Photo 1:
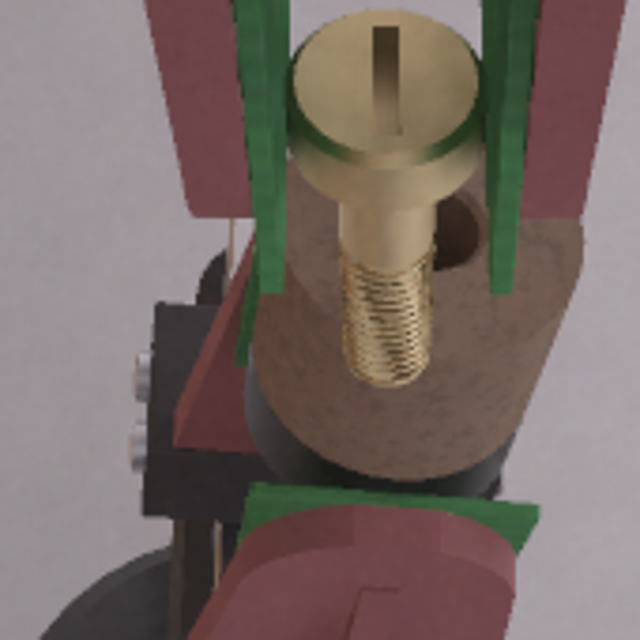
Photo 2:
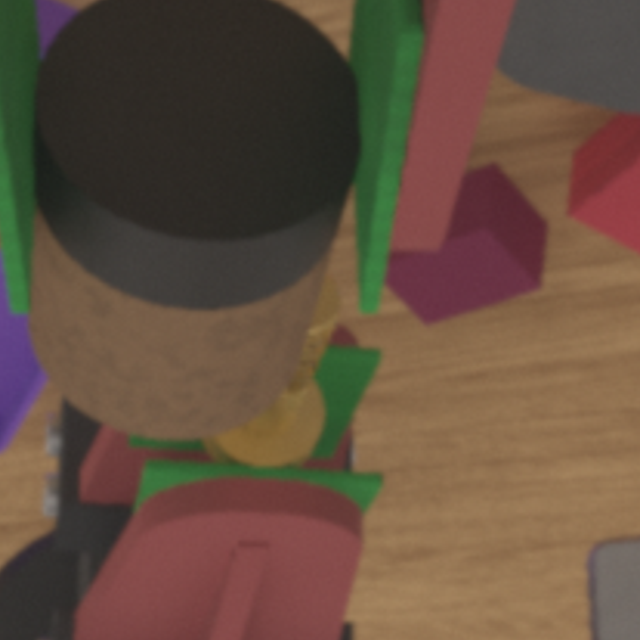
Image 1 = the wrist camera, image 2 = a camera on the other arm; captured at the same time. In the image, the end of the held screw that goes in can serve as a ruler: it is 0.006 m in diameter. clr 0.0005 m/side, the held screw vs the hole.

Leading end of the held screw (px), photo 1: (387, 351)
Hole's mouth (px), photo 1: (431, 224)
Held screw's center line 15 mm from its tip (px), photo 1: (386, 212)
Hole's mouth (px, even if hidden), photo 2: (167, 318)
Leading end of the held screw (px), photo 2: (306, 298)
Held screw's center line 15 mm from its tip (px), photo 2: (276, 376)
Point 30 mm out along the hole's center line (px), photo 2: (136, 504)
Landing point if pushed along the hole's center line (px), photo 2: (308, 293)
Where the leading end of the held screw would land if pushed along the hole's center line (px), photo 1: (385, 356)
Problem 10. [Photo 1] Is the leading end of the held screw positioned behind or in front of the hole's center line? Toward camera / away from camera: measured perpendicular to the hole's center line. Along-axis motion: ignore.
In front
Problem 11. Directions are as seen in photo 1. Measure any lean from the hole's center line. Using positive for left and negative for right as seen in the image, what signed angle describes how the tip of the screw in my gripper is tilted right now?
-9°
